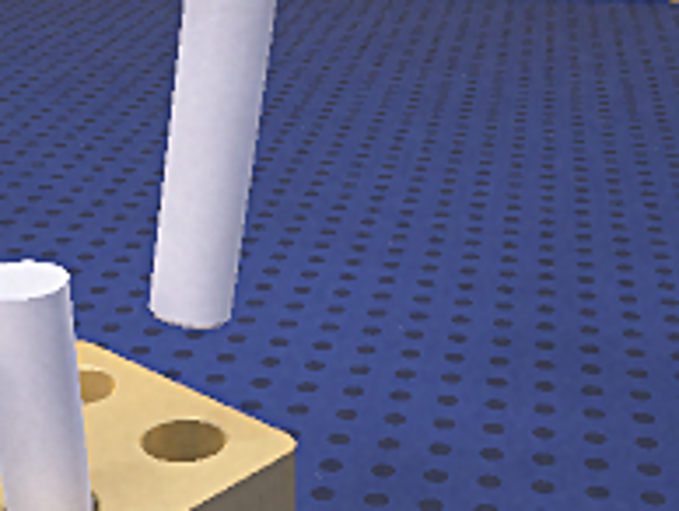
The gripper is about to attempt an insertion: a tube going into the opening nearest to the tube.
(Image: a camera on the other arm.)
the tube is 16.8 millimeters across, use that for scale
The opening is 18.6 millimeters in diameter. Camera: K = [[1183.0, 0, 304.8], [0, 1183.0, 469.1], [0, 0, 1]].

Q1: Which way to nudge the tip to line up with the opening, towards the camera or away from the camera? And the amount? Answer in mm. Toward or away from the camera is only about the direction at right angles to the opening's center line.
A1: Towards, 0.8 mm

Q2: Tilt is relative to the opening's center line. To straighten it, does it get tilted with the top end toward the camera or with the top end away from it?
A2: Top toward

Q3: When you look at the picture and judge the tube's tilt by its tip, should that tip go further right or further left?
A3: The tip should go further right.

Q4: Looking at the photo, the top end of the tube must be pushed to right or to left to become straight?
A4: left
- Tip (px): (189, 315)
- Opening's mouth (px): (183, 438)
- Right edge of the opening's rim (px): (226, 436)
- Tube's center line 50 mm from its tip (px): (222, 64)
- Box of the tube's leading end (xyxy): [153, 303, 225, 328]
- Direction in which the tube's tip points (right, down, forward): [-0.16, 0.90, 0.41]
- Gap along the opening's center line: 28.9 mm
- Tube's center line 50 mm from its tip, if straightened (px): (177, 67)
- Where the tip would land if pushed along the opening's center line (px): (195, 436)
